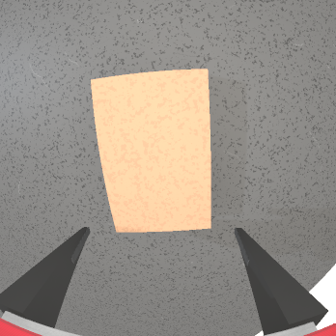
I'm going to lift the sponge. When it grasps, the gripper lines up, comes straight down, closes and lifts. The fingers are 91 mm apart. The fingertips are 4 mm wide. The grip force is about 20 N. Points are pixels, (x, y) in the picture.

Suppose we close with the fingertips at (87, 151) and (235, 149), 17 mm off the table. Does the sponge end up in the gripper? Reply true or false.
true
